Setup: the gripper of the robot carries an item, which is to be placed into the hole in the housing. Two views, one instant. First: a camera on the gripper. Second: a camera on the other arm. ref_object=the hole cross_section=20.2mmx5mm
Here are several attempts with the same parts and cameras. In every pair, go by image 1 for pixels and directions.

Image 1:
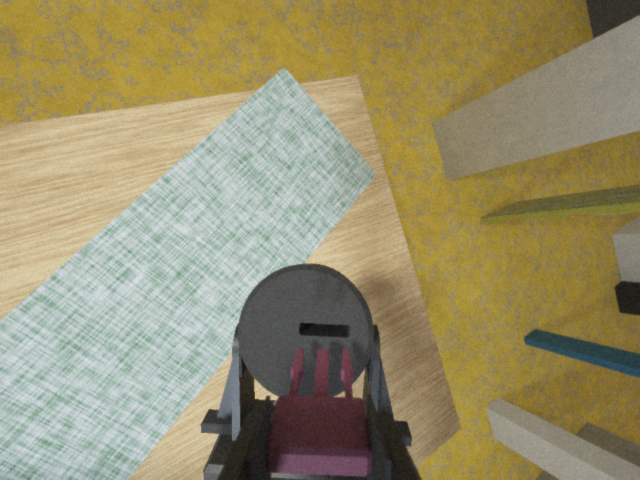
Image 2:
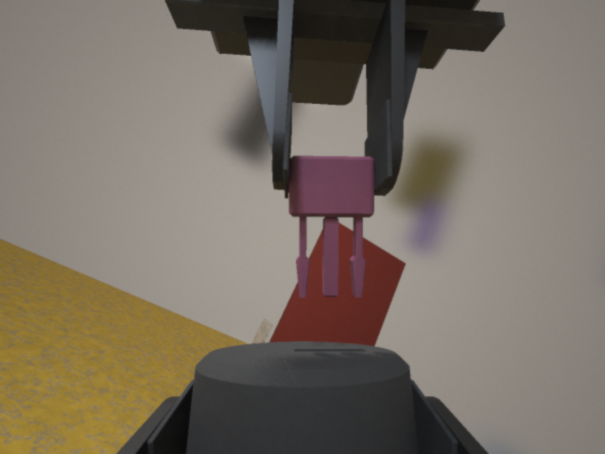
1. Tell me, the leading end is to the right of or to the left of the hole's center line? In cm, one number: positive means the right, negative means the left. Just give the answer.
0.0

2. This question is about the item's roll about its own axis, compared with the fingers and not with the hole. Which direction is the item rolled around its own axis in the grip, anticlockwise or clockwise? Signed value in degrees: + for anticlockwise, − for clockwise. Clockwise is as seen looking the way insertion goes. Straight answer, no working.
0

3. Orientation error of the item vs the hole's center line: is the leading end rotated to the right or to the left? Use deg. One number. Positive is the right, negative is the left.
0

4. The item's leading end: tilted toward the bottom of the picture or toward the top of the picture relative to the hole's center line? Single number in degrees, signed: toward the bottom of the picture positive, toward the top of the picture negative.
-18

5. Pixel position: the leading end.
[323, 353]

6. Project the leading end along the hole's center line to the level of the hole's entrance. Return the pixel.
[324, 341]

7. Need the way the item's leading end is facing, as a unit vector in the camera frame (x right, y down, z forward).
[0.04, -0.25, 0.97]

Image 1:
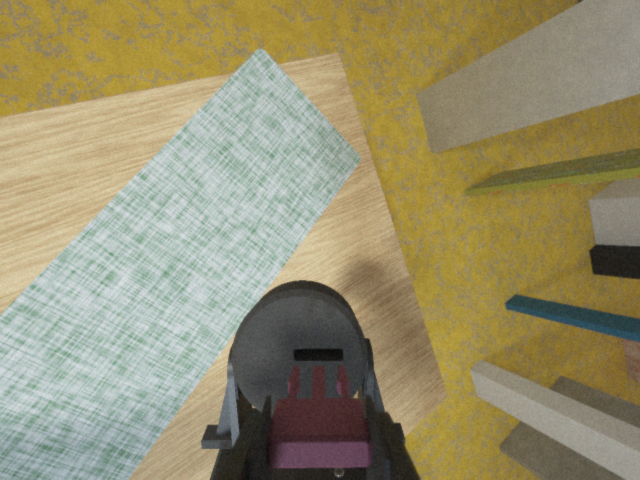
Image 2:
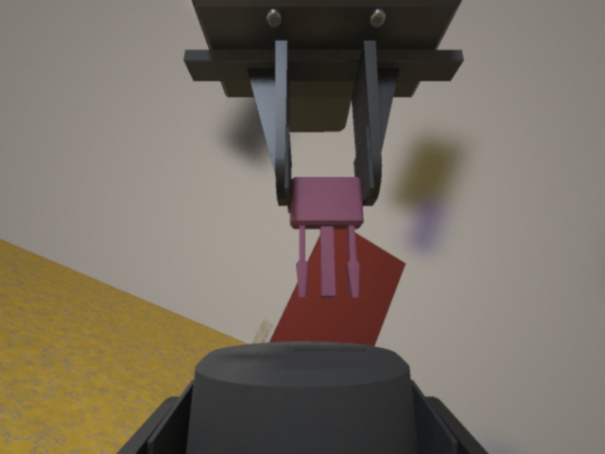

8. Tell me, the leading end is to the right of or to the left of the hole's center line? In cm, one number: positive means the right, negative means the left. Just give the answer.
0.0

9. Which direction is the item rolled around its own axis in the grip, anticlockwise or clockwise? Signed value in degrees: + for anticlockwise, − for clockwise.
0

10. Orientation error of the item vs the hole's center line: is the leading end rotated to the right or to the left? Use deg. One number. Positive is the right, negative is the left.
0

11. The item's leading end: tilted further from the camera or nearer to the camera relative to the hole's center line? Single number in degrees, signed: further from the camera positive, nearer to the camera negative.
0

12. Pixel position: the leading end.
[318, 371]

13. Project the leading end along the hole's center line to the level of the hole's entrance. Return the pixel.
[318, 354]

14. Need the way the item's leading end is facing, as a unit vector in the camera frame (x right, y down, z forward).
[-0.01, -0.02, 1.00]

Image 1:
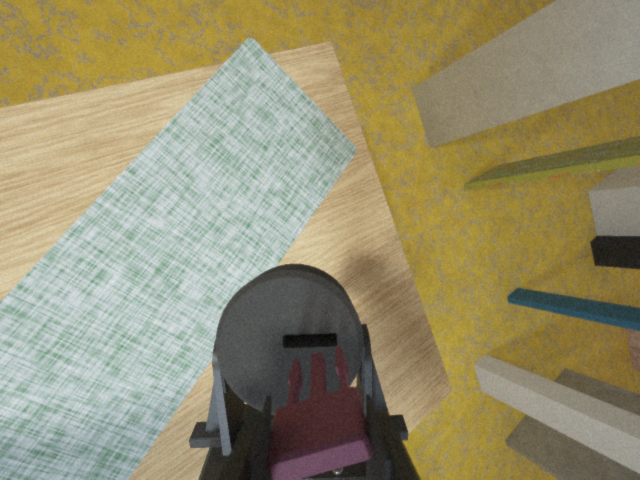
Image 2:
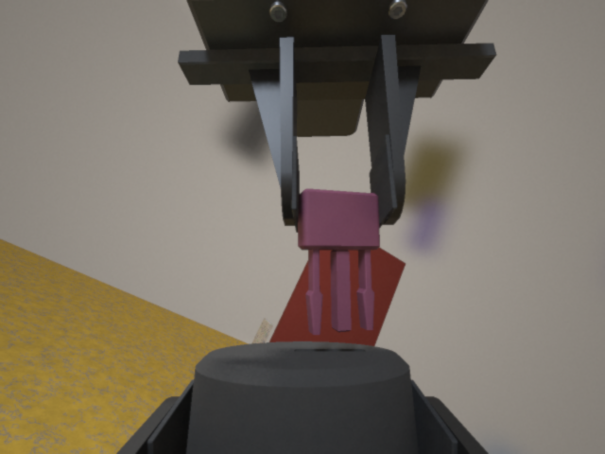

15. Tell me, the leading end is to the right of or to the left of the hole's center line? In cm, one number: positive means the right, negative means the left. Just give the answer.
0.3

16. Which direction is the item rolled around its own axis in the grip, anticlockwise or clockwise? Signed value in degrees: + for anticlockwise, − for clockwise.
18

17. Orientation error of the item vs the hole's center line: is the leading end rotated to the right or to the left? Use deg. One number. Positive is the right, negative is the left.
0

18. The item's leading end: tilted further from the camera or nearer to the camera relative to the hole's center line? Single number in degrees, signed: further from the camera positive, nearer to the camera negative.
-10

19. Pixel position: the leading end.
[318, 357]

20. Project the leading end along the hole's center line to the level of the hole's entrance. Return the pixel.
[318, 351]

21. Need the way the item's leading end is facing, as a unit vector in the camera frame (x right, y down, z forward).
[-0.01, -0.19, 0.98]
